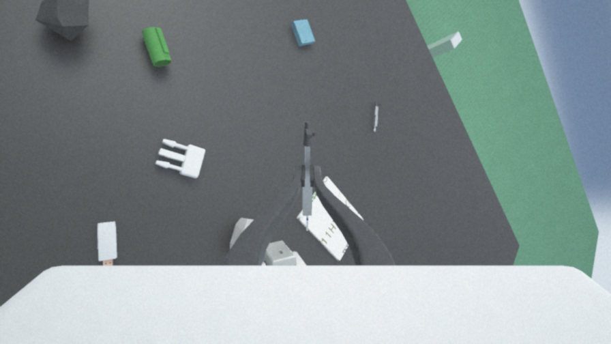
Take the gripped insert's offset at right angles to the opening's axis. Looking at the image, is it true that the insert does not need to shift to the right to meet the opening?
Yes

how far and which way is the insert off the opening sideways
15 mm right

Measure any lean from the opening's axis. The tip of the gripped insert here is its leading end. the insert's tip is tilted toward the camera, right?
no

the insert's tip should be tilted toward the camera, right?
yes

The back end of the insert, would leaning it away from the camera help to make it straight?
Yes

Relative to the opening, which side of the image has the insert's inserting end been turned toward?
Left

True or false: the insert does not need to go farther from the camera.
True
